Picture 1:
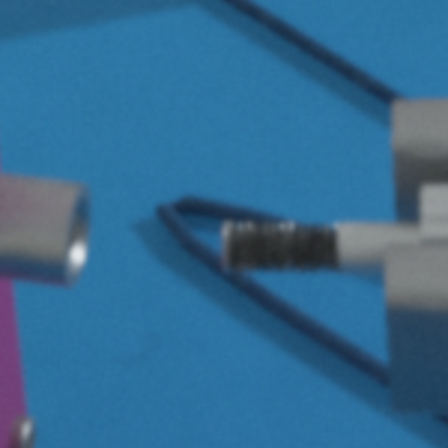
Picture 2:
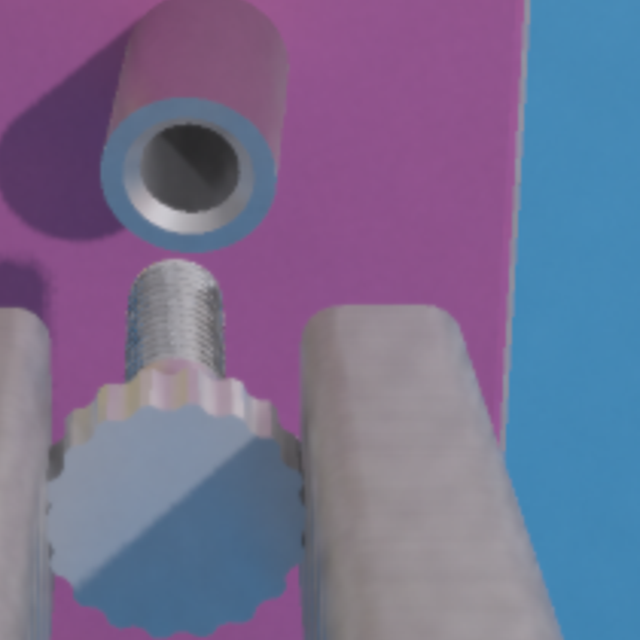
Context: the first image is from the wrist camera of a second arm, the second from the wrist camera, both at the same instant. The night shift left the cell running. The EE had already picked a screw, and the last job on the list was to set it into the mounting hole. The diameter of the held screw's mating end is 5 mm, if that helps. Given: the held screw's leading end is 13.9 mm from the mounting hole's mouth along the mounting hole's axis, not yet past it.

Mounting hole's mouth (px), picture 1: [78, 235]
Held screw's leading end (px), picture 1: [225, 247]
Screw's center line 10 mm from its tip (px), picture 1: [333, 248]
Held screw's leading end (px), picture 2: [174, 300]
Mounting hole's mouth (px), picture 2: [188, 176]
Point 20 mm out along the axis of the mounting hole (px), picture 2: [155, 372]
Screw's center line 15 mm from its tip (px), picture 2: [175, 449]
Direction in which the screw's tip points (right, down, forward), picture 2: [0.00, -0.32, 0.95]
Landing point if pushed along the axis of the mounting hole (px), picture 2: [196, 169]
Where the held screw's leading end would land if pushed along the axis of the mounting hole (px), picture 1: [79, 228]
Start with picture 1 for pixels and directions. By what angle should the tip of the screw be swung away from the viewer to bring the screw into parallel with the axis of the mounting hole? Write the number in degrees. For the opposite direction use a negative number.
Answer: 0
